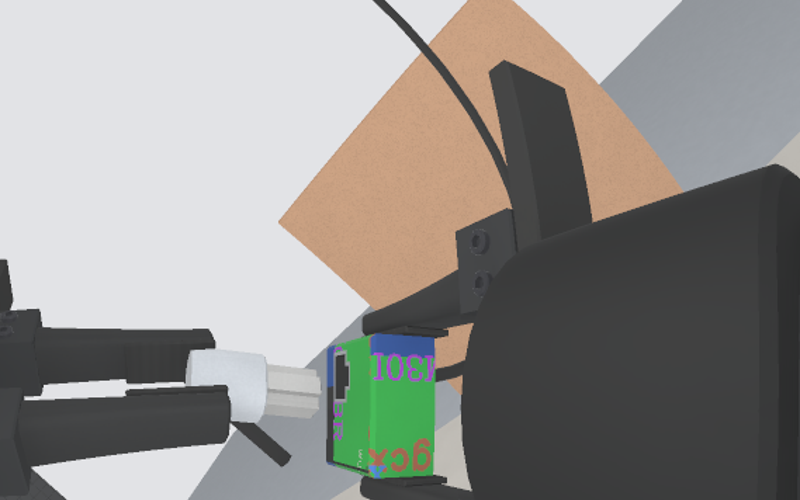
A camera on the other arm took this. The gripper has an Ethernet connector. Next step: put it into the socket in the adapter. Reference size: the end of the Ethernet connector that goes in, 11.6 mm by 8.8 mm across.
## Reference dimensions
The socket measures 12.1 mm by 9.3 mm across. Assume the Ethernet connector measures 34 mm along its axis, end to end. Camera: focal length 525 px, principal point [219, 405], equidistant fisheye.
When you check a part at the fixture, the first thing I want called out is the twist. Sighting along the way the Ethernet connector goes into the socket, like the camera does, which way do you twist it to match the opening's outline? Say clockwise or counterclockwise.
clockwise

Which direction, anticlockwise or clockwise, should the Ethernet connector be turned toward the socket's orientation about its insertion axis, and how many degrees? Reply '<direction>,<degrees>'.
clockwise,24

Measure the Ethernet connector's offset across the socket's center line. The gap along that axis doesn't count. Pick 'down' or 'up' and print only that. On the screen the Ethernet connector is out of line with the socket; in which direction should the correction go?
up

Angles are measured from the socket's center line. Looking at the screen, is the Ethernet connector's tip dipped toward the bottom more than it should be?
Yes

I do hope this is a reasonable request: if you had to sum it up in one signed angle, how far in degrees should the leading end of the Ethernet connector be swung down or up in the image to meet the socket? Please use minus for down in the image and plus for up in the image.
+5°

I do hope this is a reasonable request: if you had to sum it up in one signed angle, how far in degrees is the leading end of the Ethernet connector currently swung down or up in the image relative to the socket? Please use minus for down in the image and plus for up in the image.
-5°
